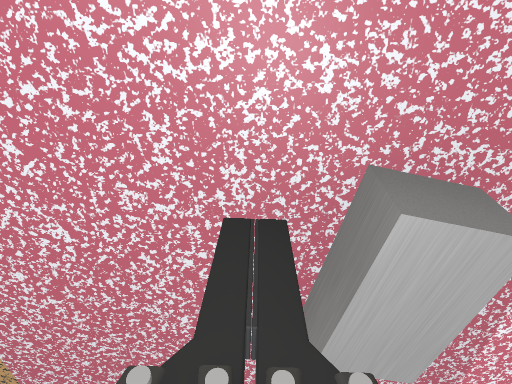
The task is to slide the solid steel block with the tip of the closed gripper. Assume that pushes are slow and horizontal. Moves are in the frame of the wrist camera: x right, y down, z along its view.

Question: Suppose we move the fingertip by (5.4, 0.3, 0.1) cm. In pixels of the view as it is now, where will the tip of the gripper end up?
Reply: (400, 242)

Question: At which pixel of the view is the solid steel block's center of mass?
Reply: (392, 282)

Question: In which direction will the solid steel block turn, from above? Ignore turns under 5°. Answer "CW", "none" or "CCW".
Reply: CW
